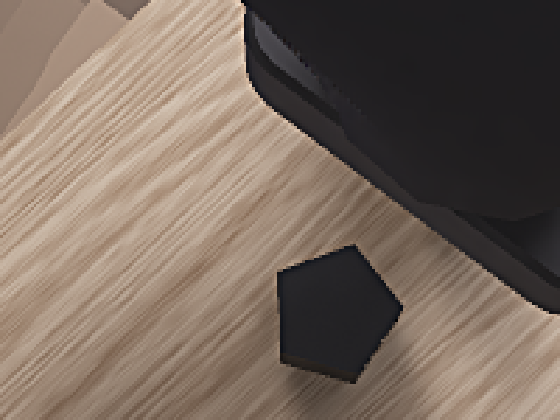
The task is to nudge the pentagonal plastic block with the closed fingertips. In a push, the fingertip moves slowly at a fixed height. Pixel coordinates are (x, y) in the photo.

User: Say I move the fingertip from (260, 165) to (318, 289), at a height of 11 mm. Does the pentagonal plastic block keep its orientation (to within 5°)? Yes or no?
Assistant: Yes
